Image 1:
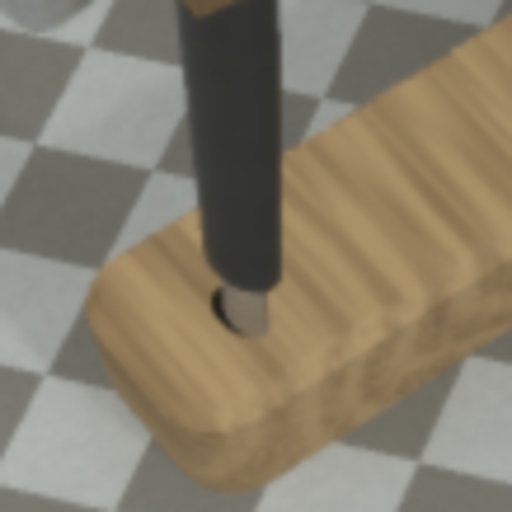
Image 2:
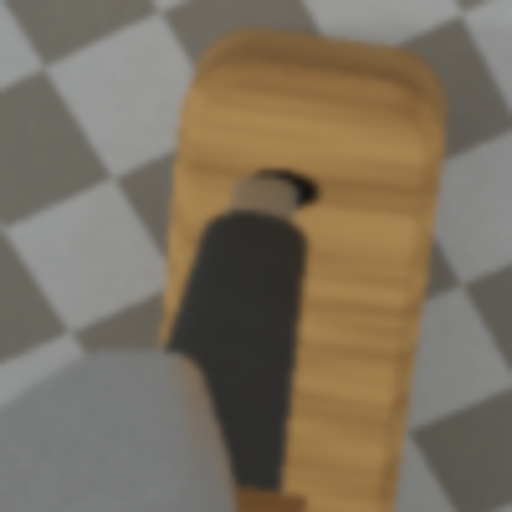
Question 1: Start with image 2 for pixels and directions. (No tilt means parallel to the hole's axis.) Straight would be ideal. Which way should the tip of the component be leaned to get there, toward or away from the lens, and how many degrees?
Away from the lens, 9°
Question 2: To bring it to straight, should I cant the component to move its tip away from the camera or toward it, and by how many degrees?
Tip away from the camera, 9°
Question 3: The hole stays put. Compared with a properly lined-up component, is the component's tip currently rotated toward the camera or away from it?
The tip is rotated 9° toward the camera.
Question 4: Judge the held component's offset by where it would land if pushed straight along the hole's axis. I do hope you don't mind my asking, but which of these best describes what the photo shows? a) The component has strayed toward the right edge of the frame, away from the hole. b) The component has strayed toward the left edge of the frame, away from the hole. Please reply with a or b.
b
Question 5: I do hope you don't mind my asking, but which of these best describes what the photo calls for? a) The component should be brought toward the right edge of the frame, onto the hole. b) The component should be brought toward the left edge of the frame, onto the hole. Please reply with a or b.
a
